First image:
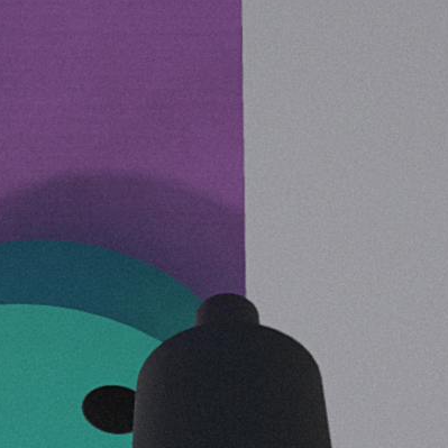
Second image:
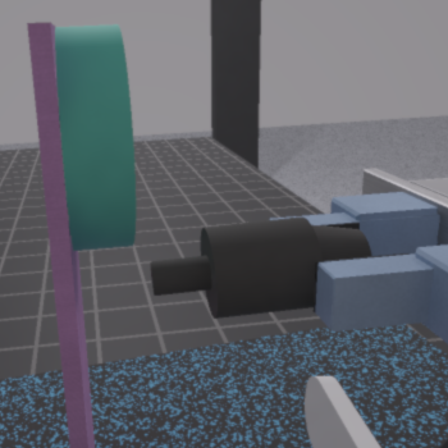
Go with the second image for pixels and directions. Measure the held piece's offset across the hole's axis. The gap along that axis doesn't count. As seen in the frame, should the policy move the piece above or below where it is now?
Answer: Above

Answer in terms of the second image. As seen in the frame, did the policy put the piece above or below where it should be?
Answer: Below

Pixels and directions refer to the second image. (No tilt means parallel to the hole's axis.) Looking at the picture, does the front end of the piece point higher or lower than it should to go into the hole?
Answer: lower

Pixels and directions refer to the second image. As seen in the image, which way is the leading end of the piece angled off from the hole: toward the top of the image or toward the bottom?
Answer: bottom

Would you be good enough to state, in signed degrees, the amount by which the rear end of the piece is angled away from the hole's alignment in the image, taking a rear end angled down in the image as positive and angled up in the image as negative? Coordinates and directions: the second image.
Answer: -2°

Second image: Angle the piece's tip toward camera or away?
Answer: toward

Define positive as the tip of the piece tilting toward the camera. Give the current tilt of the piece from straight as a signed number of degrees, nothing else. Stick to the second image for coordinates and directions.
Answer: -4

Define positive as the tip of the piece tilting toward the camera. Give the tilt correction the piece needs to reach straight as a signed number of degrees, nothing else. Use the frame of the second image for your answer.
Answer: 4

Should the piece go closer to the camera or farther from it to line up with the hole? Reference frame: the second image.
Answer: Farther

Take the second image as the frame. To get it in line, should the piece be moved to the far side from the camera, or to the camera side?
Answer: To the far side from the camera, 11.5 mm.

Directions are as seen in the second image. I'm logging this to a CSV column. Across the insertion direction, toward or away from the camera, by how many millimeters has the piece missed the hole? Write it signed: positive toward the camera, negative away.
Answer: 11.5
